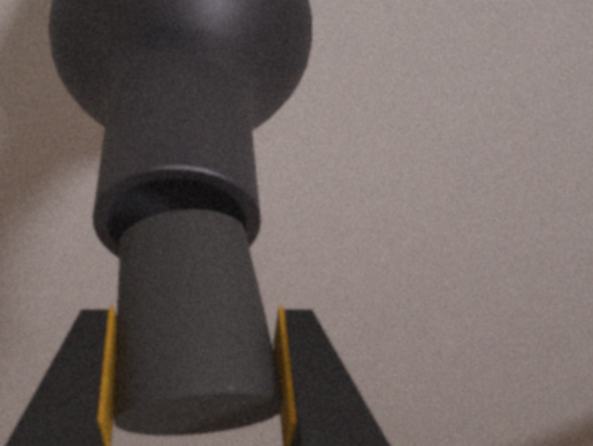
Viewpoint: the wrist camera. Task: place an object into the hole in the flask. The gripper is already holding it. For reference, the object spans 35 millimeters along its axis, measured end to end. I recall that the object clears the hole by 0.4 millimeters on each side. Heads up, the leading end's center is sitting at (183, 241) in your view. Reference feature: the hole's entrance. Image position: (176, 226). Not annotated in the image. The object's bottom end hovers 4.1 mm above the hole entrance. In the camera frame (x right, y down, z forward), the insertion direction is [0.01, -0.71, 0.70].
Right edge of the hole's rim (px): (246, 227)
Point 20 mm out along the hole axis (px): (174, 307)
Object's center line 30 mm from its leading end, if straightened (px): (181, 376)
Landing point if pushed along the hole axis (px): (183, 226)
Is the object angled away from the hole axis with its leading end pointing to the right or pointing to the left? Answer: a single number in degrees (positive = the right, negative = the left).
-6
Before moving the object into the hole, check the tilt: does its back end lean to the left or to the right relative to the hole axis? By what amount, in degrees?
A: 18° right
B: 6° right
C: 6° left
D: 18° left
B
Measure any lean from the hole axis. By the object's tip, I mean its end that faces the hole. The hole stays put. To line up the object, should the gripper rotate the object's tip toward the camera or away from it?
Rotate the tip 11° away from the camera.
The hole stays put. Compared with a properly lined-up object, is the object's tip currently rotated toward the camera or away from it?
The tip is rotated 11° toward the camera.
